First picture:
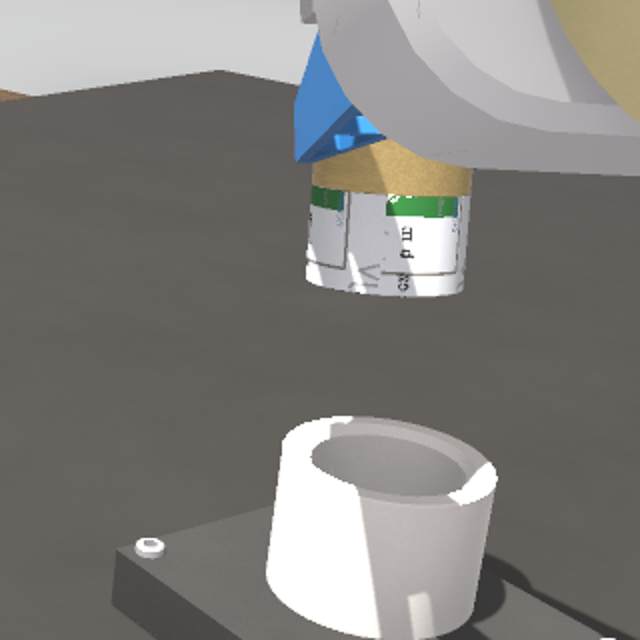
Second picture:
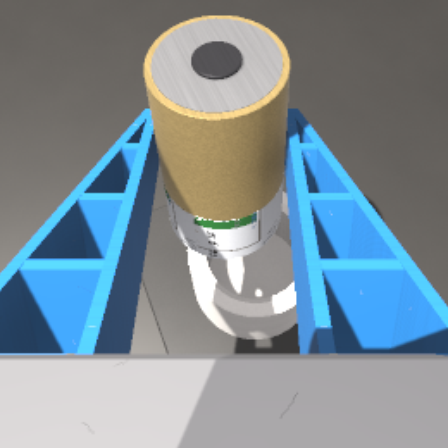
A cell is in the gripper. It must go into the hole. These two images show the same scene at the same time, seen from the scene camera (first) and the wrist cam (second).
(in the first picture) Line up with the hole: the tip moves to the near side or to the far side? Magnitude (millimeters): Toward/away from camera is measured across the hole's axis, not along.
Far side, 7.4 mm
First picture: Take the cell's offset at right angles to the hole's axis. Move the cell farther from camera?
Yes
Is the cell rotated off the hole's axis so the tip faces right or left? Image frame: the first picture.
Right
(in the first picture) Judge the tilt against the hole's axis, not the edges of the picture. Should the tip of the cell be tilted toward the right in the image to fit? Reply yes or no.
no
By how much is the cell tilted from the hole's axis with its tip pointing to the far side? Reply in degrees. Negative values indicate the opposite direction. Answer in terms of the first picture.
-7.4
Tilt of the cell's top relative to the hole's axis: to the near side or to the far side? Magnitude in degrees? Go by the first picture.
Far side, 7.4°
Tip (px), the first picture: [383, 284]
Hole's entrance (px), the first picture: [389, 457]
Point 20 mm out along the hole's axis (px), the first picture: [402, 374]
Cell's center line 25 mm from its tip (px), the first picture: [392, 166]
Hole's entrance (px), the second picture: [255, 246]
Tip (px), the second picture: [225, 208]
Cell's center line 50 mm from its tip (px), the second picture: [218, 94]
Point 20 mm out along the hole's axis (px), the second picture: [256, 225]
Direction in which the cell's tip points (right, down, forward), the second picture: [0.01, 0.68, 0.73]
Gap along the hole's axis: 41.7 mm
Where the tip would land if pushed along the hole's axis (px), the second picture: [228, 257]
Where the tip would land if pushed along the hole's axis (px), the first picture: [356, 465]
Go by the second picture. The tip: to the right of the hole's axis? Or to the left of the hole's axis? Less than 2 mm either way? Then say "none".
Left
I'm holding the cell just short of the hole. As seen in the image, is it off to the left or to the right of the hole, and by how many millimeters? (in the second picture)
To the left, 9.4 mm
